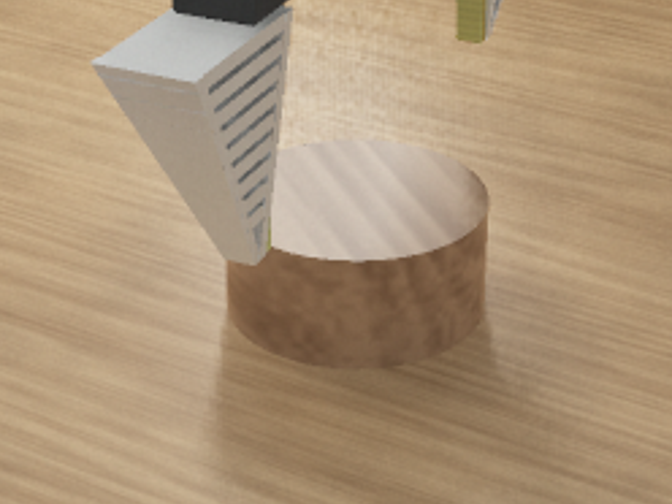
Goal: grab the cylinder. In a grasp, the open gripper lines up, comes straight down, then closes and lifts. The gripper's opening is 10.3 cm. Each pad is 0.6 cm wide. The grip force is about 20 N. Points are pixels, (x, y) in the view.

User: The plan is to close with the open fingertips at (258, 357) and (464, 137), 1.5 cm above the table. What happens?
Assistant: It's held firmly, and lifts cleanly.
